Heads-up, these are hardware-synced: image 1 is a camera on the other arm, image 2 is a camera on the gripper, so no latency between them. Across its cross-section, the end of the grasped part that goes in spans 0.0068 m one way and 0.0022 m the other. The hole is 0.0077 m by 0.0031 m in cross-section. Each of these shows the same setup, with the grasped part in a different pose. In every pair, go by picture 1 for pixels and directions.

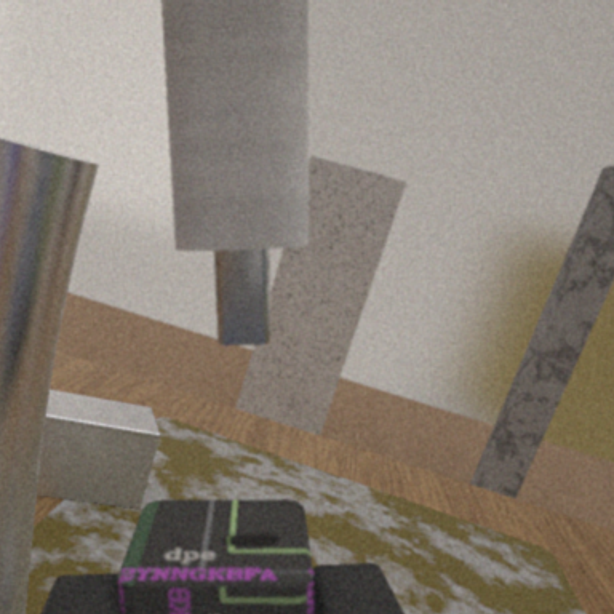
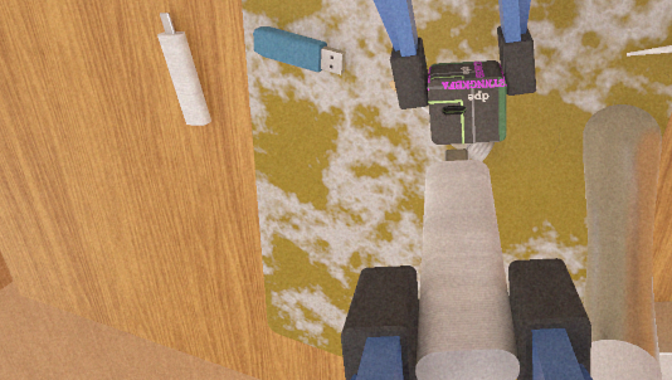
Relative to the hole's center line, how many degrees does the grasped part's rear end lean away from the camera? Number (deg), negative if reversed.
0
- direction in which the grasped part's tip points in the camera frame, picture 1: [0.04, 0.96, 0.28]

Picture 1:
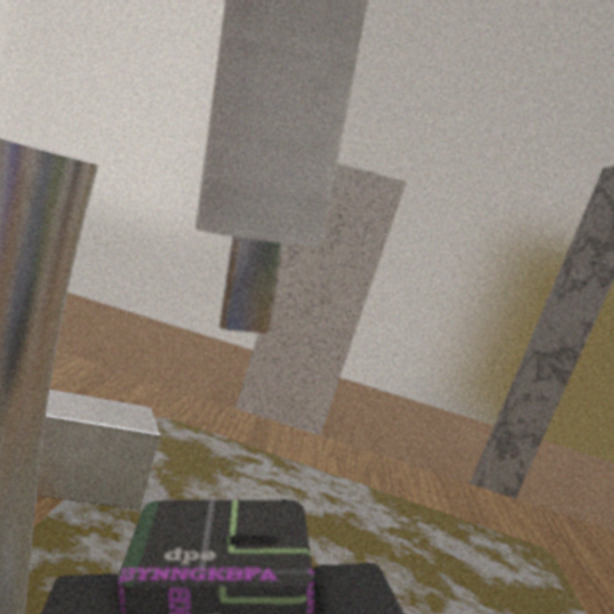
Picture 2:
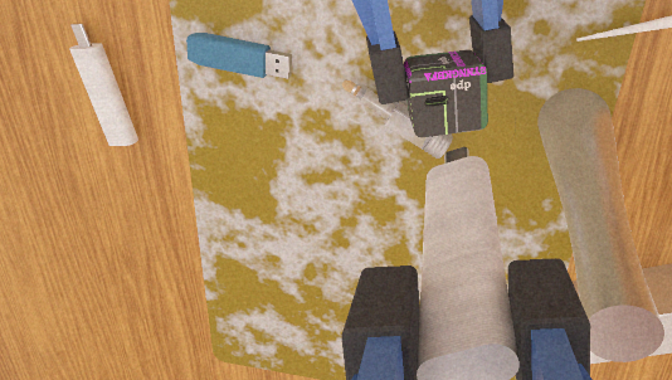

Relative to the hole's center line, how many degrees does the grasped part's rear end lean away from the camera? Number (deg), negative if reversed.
-1
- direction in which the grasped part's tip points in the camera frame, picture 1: [-0.14, 0.94, 0.30]

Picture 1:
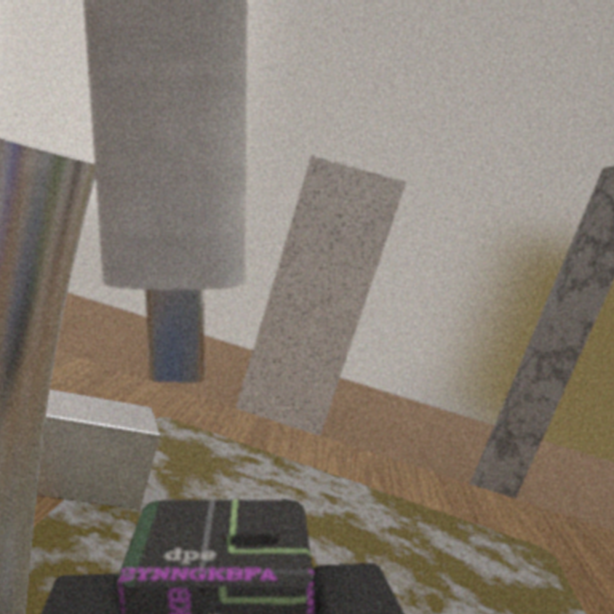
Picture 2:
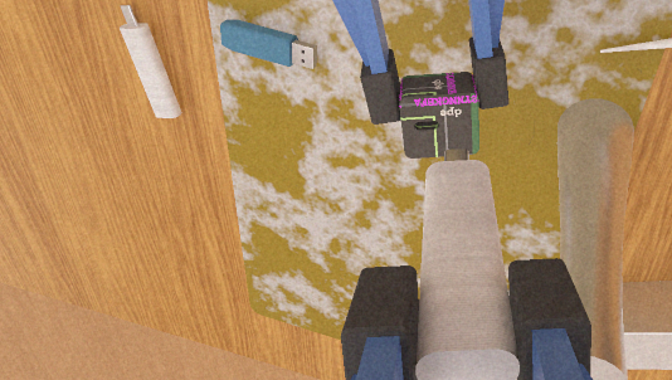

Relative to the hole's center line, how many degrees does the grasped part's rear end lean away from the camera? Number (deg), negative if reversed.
-5
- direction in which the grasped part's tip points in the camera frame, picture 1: [0.01, 0.93, 0.36]

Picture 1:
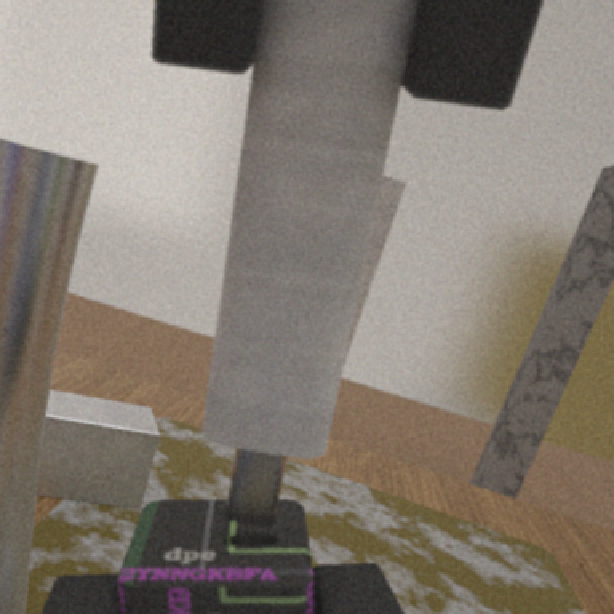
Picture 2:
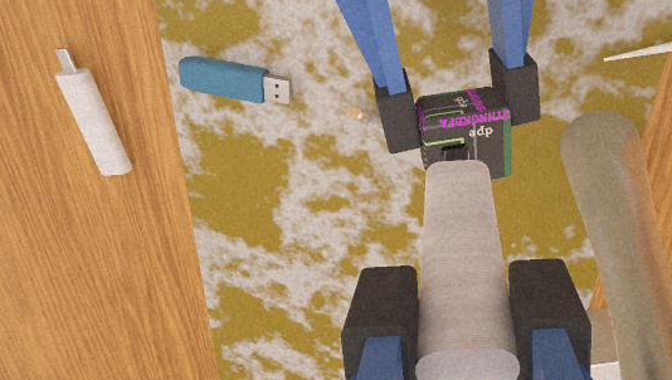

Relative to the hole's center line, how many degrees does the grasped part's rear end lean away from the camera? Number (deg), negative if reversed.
-2
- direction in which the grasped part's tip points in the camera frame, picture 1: [-0.13, 0.94, 0.32]
